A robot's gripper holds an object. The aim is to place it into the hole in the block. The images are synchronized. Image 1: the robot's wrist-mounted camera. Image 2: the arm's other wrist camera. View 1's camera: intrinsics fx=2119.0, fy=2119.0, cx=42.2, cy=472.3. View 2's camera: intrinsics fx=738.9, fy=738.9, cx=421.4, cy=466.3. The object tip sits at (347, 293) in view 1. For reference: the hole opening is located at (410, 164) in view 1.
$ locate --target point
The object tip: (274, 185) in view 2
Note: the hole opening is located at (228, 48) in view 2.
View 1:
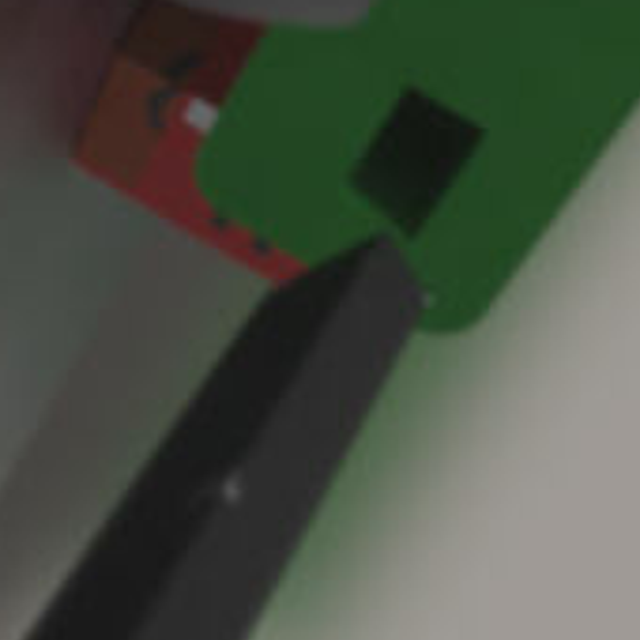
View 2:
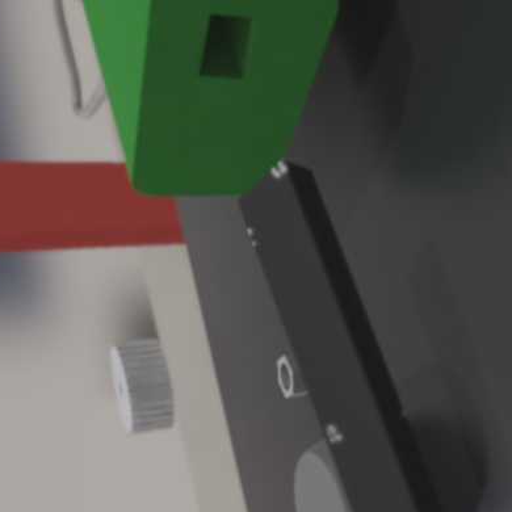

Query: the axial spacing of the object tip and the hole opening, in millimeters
23.3 mm
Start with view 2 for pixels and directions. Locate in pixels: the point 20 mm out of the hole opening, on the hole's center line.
(264, 163)
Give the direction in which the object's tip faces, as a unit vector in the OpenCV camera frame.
[-0.36, -0.93, 0.12]
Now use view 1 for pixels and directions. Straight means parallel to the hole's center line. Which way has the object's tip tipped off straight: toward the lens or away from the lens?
Away from the lens, by 3°.
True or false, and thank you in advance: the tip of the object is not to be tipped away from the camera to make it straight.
True
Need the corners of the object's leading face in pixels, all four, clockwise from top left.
(267, 289), (387, 227), (430, 298), (310, 356)
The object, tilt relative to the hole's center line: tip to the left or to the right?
right
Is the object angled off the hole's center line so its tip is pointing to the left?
no
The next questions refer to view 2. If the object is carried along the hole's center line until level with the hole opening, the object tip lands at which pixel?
(231, 50)
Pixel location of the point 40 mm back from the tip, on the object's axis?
(371, 444)
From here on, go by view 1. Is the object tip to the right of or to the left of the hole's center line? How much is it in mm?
left, 0.5 mm
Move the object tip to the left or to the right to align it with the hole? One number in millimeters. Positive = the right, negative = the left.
0.5
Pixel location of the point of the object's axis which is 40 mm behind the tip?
(169, 583)
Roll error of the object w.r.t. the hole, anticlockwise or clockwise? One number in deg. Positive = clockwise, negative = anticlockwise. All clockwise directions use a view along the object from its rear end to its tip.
28
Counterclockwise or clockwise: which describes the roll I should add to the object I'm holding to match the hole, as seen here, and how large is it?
Counterclockwise, 28°.
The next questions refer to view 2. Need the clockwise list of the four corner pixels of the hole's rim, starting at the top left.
(210, 13), (259, 18), (243, 78), (198, 76)
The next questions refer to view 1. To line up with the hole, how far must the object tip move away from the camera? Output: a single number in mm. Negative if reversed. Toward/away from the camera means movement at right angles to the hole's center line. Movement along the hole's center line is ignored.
0.5
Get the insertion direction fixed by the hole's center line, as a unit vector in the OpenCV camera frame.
[0.31, -0.52, 0.79]
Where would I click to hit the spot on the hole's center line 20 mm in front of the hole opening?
(361, 281)
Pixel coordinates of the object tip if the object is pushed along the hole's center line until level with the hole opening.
(407, 156)
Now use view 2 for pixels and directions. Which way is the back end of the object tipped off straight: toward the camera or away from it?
The back end is tipped away from the camera.
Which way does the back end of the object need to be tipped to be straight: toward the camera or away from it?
The back end needs to be tipped toward the camera.
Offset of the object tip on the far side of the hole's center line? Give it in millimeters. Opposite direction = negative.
0.6
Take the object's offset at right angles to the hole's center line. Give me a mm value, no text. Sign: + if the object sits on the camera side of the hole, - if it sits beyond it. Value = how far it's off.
-0.6
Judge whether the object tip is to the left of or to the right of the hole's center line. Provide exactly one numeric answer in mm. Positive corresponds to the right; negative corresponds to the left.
0.3
